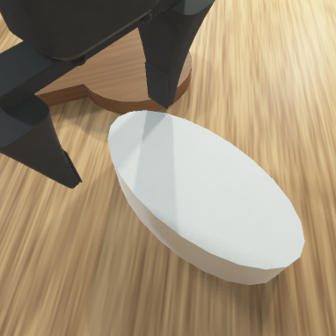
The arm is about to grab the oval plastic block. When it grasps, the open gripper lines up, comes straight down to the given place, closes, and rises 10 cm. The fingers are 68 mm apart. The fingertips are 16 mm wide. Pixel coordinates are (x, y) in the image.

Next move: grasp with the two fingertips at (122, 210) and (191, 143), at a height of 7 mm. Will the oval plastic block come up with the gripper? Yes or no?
Yes
